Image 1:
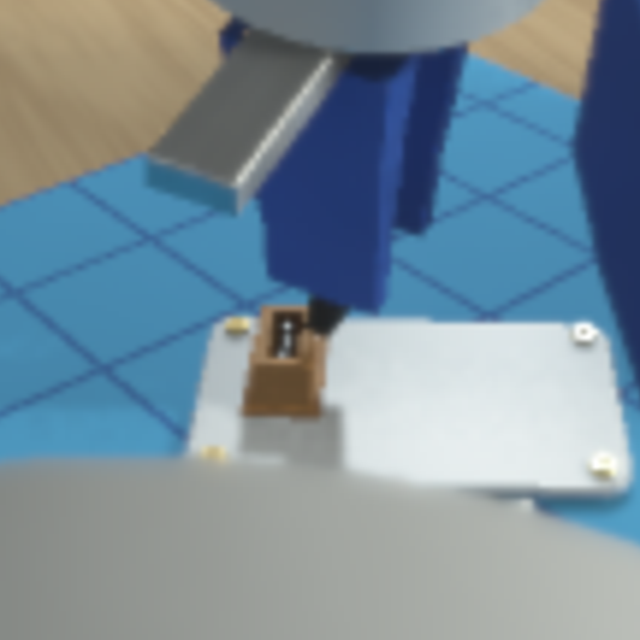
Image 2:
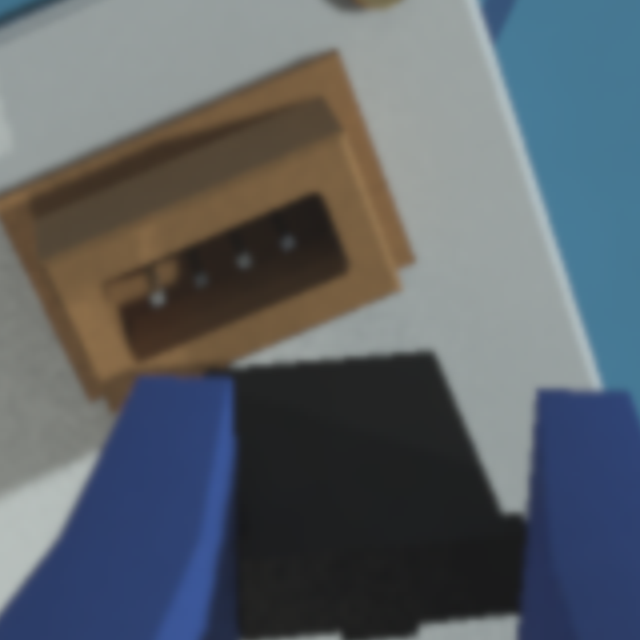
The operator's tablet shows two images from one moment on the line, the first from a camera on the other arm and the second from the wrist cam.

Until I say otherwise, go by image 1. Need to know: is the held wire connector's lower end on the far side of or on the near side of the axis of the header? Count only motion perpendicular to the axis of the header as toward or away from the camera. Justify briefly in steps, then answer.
Image 1: leading end at [330, 315], header at [285, 334]
Image 2: leading end at [319, 393], header at [225, 278]
Let g be the gap along the axis, d the offset away from image 1's camera, and s the offset to the right in image 1
s ≈ 8.6 mm
In image 1 it looks 3.4 mm out along the axis: 0.82 g + 0.57 d - 0.01 s = 3.4
In image 2 it looks 3.3 mm across the axis (right is positive): 0.99 d + 0.14 s = 3.3
Solving: g = 2.8 mm, d = 2.1 mm
So: Far side

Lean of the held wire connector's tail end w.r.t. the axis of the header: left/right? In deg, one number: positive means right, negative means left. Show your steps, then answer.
Leading end at [330, 315]
10 mm back along its center line: [341, 273]
If it were straight, that would be at [330, 270]
The difference has a component of 10.4 px right
At about 5.41 px/mm, that's 10.4 / 5.41 = 1.9 mm
Its tail end leans asin(1.9 / 10) = 11° that way, so its leading end points left
So: 11

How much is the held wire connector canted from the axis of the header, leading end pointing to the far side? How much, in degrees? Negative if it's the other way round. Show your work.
Leading end at [330, 315]
10 mm back along its center line: [341, 273]
If it were straight, that would be at [330, 270]
The difference has a component of 1.5 px to the near side
At about 2.89 px/mm, that's 1.5 / 2.89 = 0.5 mm
Its tail end leans asin(0.5 / 10) = 3° that way, so its leading end points to the far side
So: 3

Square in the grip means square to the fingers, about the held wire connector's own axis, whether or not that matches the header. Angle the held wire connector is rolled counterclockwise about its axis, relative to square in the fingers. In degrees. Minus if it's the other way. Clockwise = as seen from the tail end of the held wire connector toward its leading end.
-1

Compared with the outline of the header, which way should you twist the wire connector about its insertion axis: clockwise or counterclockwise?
Twist it counterclockwise.

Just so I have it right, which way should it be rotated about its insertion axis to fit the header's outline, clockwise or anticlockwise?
Anticlockwise

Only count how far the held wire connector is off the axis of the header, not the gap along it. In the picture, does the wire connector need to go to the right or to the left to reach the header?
It needs to go to the left.
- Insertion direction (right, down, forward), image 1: [0.04, 0.87, 0.49]
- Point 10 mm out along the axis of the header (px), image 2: [244, 334]
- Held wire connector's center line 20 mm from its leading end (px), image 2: [384, 586]
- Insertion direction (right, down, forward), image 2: [-0.16, -0.53, 0.83]
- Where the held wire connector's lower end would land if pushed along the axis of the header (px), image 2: [313, 377]
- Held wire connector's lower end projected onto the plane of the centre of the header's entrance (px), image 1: [330, 327]

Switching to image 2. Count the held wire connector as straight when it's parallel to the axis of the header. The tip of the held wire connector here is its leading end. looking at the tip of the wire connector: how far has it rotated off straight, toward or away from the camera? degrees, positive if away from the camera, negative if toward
-11°

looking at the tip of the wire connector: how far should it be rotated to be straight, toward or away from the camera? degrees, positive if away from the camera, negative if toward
+11°
